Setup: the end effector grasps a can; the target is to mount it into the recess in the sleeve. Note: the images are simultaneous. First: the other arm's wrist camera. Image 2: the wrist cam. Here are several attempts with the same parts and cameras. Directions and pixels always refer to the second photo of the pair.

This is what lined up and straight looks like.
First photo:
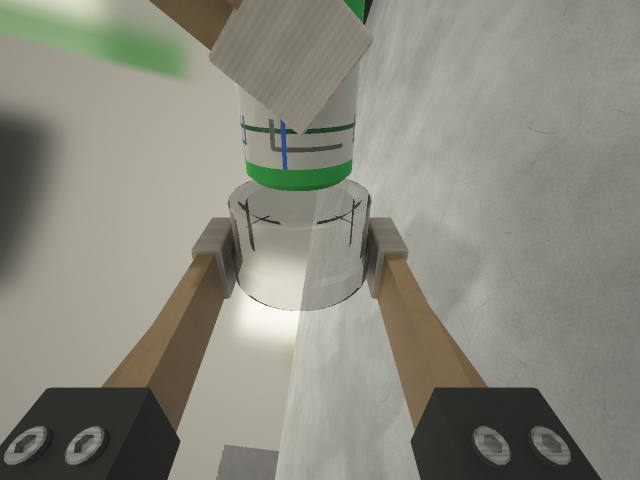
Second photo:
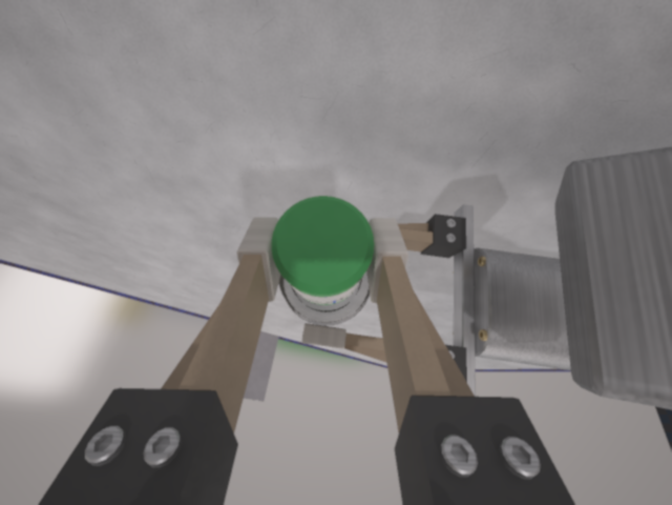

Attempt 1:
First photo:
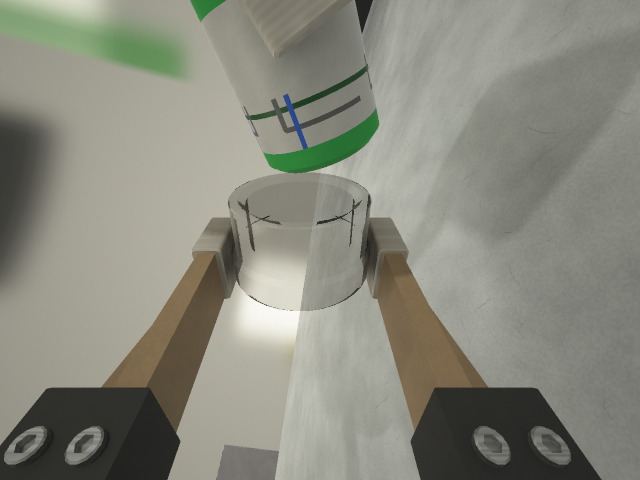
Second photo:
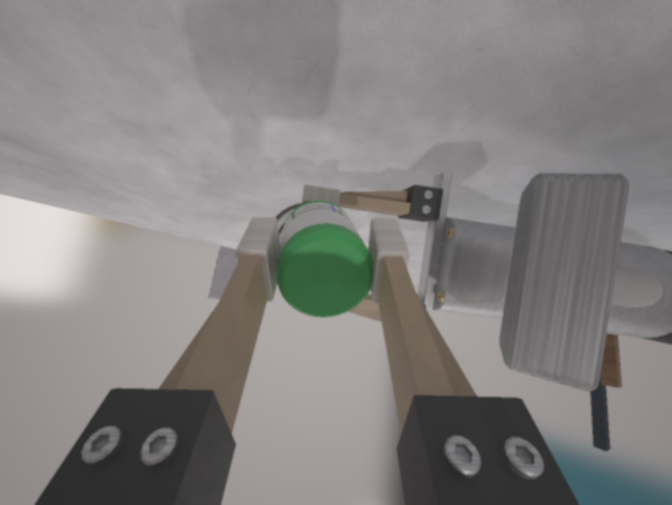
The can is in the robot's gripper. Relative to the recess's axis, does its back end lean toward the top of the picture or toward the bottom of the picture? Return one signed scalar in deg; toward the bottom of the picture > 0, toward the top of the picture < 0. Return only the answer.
21
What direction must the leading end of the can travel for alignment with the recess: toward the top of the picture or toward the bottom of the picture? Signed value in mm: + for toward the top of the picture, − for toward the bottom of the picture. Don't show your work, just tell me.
-6.0
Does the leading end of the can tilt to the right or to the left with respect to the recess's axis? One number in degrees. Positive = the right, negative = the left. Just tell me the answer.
-3
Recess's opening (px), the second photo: (308, 246)
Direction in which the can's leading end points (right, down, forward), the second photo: [-0.09, -0.37, 0.92]

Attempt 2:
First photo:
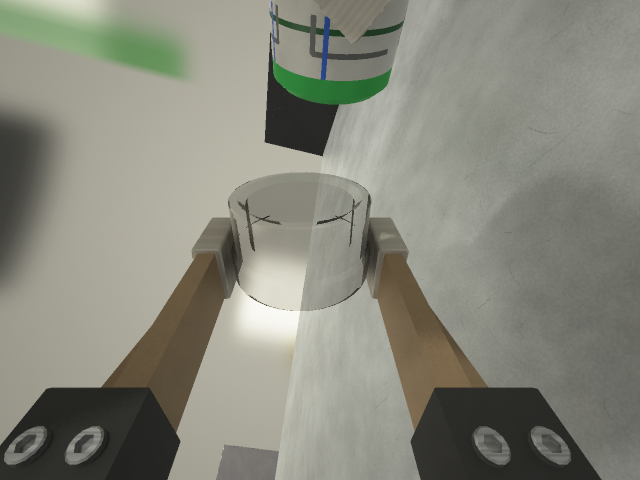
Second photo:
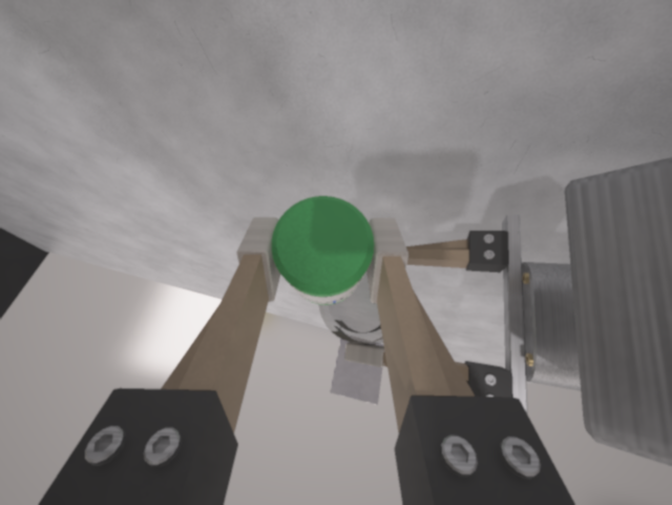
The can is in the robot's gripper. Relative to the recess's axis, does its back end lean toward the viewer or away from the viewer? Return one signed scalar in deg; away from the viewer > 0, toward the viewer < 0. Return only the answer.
-19
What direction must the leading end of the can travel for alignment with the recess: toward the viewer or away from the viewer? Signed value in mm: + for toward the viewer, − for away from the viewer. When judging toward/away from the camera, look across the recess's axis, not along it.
8.4
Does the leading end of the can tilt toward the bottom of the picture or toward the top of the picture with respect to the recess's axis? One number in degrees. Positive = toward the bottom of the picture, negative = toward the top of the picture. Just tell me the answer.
8
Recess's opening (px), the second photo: (356, 298)
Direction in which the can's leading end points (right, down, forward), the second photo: [0.02, 0.28, 0.96]

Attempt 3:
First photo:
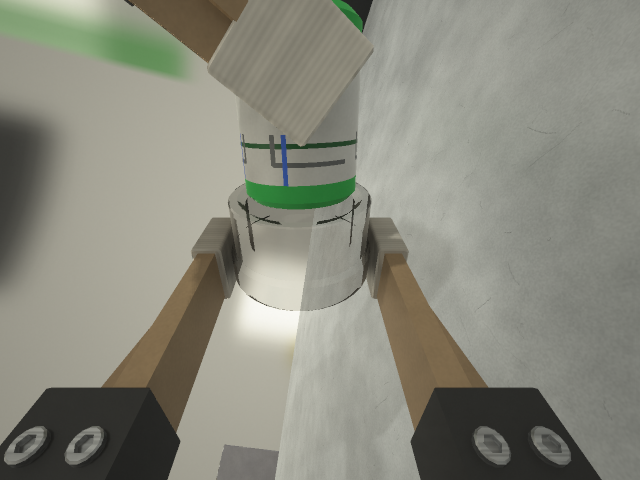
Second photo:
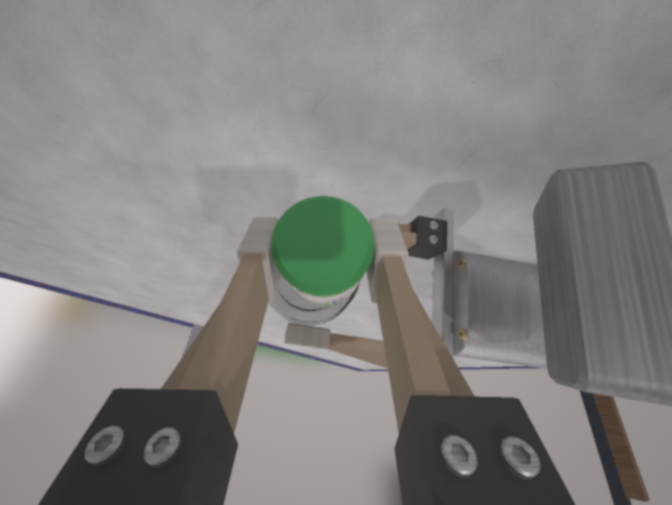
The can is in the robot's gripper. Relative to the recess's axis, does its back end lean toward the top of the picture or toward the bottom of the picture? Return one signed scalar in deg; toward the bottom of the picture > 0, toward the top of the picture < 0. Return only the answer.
0
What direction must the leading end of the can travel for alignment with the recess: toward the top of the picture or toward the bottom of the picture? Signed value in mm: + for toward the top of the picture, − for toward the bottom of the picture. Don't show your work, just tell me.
0.2
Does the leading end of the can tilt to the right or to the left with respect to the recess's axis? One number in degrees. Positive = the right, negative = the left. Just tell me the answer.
7
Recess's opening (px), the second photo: (312, 269)
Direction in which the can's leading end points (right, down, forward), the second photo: [0.02, 0.28, 0.96]

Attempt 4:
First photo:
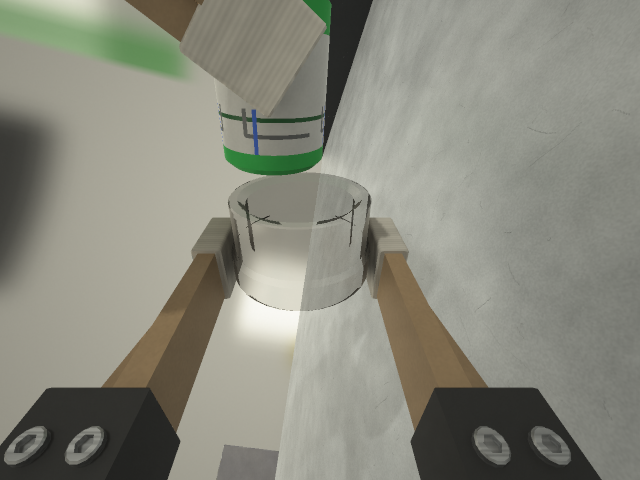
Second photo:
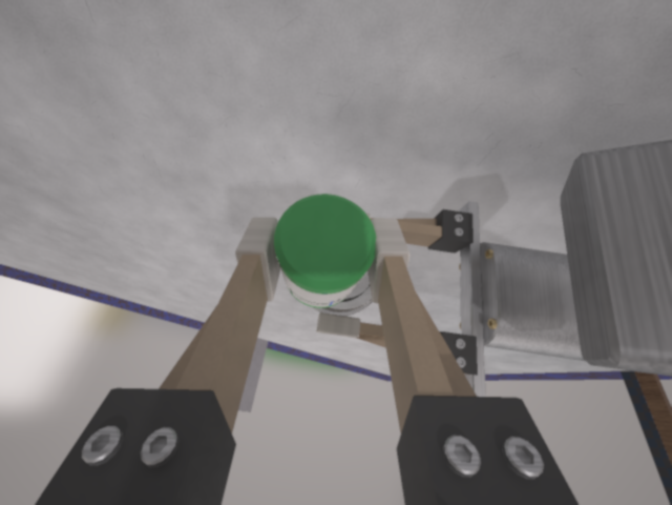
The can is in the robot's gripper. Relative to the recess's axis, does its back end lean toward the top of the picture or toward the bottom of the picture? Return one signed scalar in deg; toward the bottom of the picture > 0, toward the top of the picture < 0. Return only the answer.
-2
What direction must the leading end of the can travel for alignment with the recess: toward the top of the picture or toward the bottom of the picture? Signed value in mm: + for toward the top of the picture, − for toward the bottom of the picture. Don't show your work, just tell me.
6.9
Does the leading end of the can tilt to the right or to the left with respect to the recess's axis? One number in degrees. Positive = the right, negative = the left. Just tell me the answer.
-2
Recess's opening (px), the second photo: (341, 261)
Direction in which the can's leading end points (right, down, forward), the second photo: [-0.06, 0.34, 0.94]

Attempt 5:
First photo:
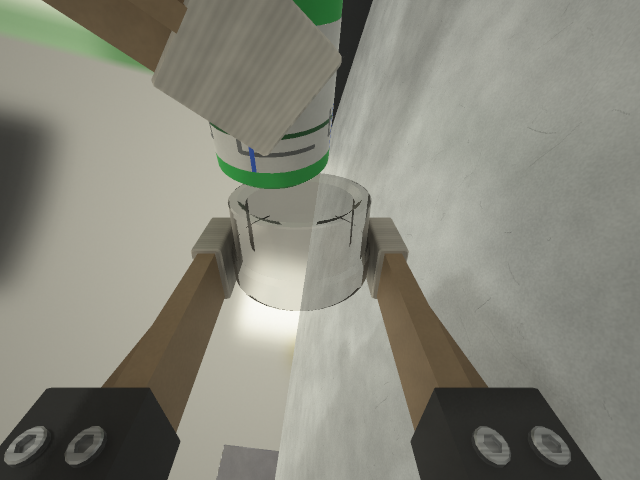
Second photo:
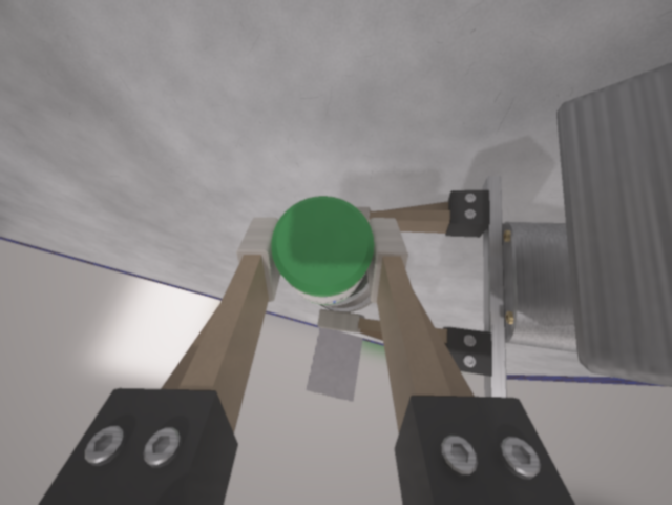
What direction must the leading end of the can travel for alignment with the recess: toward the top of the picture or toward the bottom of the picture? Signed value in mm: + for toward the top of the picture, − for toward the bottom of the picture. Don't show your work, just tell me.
7.0
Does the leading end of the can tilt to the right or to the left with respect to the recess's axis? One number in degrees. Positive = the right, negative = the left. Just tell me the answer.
-17
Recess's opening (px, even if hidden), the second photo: (332, 258)
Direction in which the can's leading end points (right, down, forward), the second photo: [0.02, 0.28, 0.96]
